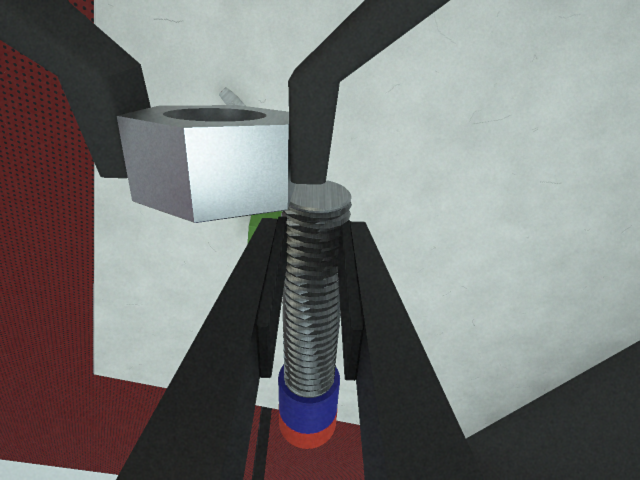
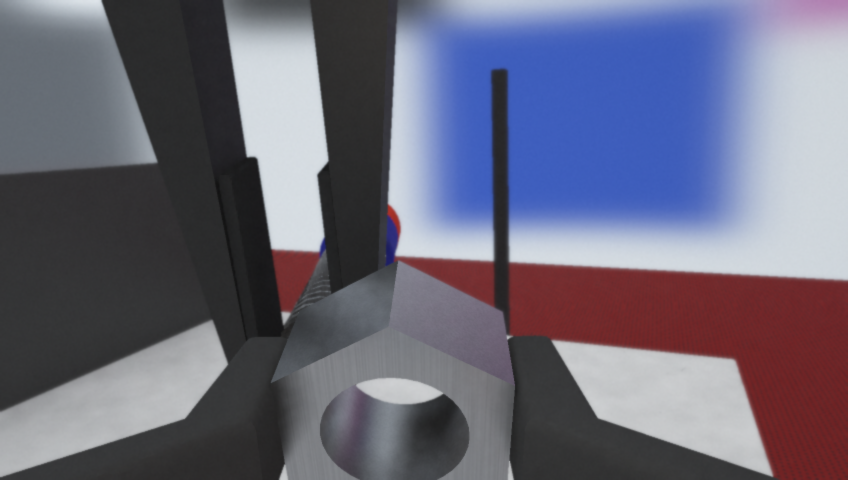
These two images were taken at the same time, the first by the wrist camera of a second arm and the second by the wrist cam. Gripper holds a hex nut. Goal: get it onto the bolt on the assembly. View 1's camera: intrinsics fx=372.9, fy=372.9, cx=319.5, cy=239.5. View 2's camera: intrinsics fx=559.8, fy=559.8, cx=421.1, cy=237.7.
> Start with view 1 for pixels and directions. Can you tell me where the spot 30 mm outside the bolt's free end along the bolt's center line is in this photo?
(321, 74)
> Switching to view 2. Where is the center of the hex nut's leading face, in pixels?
(402, 356)
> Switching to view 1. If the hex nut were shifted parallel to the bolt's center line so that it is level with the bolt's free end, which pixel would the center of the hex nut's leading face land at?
(224, 217)
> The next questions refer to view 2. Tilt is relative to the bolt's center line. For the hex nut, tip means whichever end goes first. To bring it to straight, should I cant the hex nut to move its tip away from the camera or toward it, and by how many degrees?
Tip away from the camera, 7°
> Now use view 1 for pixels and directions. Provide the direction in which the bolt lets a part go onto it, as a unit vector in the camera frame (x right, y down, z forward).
[-0.04, 0.84, 0.54]
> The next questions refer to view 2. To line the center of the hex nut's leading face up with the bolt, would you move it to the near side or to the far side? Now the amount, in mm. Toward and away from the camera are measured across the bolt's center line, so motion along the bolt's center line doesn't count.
far side, 22 mm
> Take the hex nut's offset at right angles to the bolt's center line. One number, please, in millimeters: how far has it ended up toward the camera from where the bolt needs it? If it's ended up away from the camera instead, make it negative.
+22 mm
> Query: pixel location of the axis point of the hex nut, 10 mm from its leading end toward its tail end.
(398, 400)
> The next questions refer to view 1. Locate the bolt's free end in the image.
(316, 192)
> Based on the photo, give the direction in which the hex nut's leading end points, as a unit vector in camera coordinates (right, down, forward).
[-0.04, 0.90, 0.43]
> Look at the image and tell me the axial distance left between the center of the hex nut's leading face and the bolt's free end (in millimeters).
7 mm
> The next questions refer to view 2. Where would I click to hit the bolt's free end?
(295, 412)
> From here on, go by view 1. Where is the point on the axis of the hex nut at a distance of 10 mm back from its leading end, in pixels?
(218, 148)
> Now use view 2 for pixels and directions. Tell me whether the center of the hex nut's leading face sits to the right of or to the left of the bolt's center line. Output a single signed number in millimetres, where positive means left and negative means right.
-15
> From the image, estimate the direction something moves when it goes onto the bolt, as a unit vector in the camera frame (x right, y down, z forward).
[0.04, -0.34, 0.94]
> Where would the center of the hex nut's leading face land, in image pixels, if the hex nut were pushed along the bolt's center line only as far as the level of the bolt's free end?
(404, 336)
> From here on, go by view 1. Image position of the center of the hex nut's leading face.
(222, 192)
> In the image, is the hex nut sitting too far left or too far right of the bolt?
Left
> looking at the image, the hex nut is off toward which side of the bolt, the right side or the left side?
the left side
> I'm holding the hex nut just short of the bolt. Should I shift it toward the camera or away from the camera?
I should shift it away from the camera.
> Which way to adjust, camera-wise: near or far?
Far.
